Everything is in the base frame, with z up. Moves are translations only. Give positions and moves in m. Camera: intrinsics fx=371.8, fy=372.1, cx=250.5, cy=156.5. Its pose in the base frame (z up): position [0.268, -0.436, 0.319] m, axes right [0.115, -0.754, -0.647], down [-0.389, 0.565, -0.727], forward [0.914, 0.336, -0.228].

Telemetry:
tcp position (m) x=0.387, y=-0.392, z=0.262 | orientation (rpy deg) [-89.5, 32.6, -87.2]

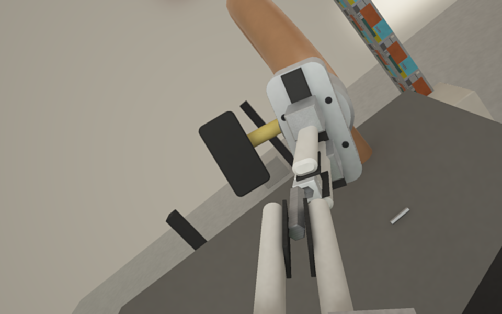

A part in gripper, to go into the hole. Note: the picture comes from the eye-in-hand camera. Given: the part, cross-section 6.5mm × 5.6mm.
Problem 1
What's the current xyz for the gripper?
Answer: x=0.387, y=-0.392, z=0.262

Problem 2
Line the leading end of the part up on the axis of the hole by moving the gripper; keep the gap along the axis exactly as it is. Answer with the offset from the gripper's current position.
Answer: x=-0.001, y=0.002, z=-0.008

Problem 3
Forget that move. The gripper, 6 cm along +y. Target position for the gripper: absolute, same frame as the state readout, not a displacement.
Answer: x=0.387, y=-0.332, z=0.262
